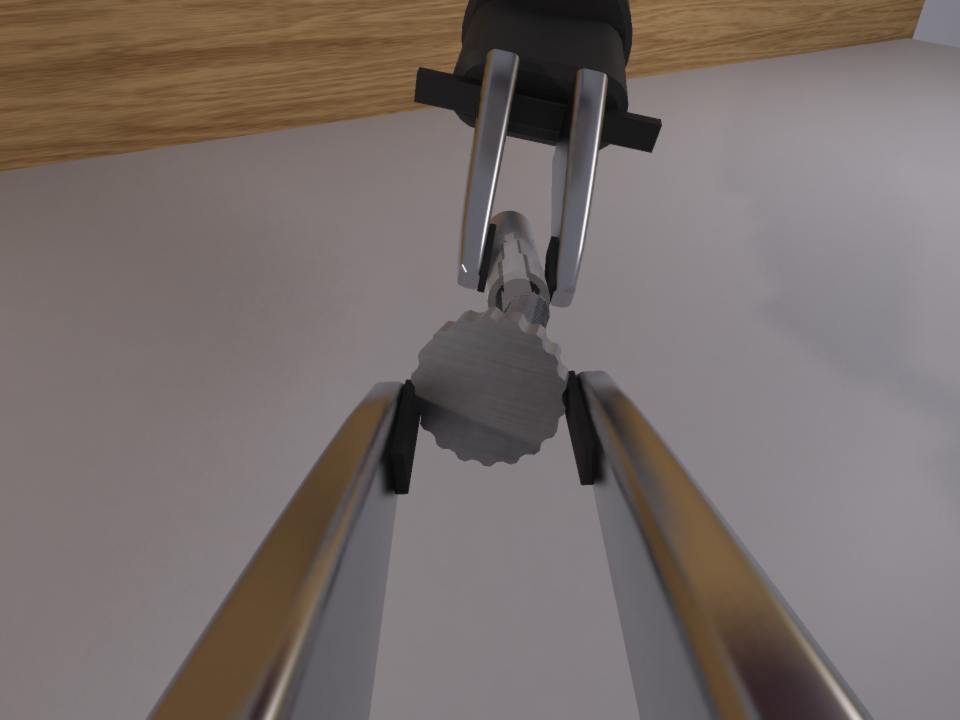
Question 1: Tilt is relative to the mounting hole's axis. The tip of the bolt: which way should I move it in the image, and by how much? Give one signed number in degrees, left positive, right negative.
9°
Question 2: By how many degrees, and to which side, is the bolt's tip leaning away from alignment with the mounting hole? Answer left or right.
9 degrees, right
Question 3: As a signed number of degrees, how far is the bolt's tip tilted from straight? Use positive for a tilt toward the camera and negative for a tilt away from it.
-10°
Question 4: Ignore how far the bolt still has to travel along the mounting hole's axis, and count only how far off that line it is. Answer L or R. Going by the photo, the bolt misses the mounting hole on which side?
R
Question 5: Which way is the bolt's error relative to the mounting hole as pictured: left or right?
Right
